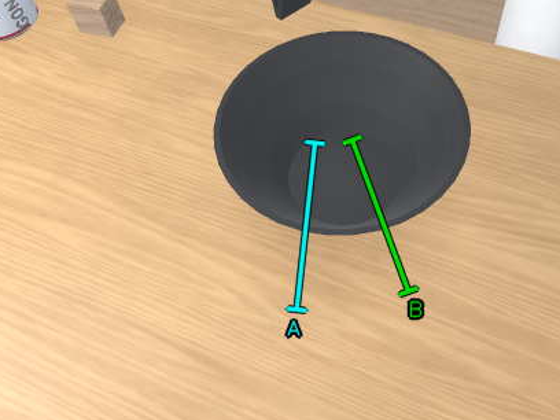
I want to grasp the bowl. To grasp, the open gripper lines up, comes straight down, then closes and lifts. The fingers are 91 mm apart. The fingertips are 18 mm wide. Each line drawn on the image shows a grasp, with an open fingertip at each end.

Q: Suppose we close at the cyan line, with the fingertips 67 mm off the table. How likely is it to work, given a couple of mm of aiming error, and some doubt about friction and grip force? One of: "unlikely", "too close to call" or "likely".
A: unlikely
